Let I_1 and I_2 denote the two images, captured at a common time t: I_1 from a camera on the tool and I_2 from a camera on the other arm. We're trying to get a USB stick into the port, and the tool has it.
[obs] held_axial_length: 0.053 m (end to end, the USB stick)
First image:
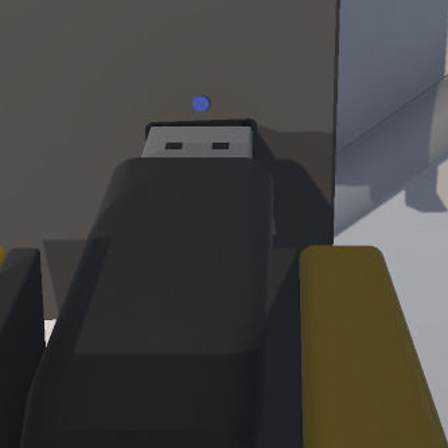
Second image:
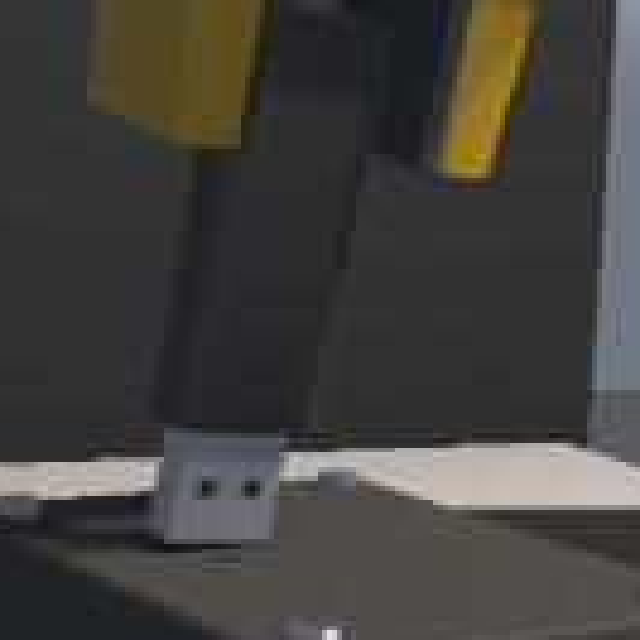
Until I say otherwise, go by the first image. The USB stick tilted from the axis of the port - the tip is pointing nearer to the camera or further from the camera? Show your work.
Tip at (201, 143)
30 mm back along its center line: (173, 283)
If it were straight, that would be at (202, 326)
The difference has a component of 40.0 px nearer to the camera
At about 8.81 px/mm, that's 40.0 / 8.81 = 4.5 mm
Its rear end leans asin(4.5 / 30) = 9° that way, so its tip points further from the camera
=> Further
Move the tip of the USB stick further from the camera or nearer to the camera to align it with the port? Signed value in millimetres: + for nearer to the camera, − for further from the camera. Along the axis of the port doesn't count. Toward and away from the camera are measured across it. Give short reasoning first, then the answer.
The first image: tip at (201, 143), port at (201, 141)
The second image: tip at (207, 535), port at (205, 543)
Let g be the gap along the axis, d the offset away from the first image's camera, and s the offset to the right in the first image
s ≈ 0.0 mm
In the first image it looks 0.2 mm out along the axis: 0.54 g + 0.84 d = 0.2
In the second image it looks 0.8 mm out along the axis: 0.98 g + 0.19 d - 0.11 s = 0.8
Solving: g = 0.9 mm, d = -0.3 mm
=> -0.3
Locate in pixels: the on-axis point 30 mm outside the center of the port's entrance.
(202, 321)
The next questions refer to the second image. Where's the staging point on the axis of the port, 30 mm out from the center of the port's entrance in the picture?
(217, 248)
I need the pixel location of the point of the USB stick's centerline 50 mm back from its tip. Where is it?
(304, 46)
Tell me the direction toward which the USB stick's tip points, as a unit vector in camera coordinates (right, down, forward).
[-0.21, 0.95, 0.24]
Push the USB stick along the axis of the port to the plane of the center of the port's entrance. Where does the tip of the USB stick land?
(207, 544)
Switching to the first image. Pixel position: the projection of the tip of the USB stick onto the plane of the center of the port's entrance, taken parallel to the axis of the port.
(201, 139)
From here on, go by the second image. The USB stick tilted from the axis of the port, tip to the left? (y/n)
Yes
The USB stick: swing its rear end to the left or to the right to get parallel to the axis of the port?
Left
